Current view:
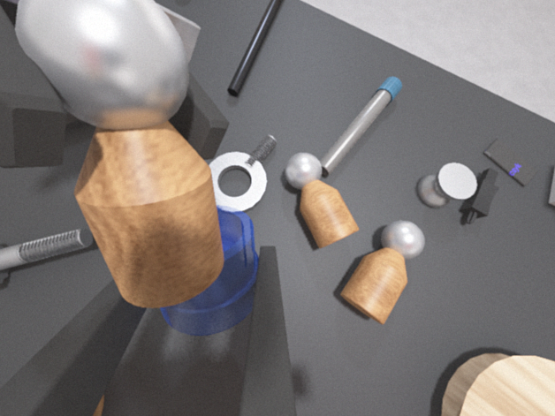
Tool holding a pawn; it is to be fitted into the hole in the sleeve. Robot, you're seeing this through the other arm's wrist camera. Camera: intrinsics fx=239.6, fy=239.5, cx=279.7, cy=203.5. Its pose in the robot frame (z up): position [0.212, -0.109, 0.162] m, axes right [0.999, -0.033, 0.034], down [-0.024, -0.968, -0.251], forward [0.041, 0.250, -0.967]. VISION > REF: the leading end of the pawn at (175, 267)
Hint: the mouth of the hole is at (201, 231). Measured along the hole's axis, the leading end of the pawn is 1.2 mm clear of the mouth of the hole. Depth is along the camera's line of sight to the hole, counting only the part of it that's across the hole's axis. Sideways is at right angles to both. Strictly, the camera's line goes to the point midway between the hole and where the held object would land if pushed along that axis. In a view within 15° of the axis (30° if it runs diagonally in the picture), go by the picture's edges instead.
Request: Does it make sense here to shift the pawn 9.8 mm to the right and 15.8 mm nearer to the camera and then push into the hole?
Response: No. That move goes the wrong way. Move the pawn 9.8 mm to the right and 15.8 mm further from the camera. Then guide it straight in.

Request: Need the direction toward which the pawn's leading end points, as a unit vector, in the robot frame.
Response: [-0.01, -0.72, -0.70]

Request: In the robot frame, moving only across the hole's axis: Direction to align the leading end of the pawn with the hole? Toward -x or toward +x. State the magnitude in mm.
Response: 2.8 mm +x

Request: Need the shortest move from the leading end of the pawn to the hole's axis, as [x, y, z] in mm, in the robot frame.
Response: [2.8, 13.0, -13.1]

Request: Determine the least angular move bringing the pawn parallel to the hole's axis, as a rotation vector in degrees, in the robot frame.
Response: [1, 0, 0]
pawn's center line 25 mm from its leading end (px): (152, 186)
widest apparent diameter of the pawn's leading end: 105 px
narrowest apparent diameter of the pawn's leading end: 61 px
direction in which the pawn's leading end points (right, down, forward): [-0.01, 0.87, 0.49]
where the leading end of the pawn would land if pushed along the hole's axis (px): (176, 270)
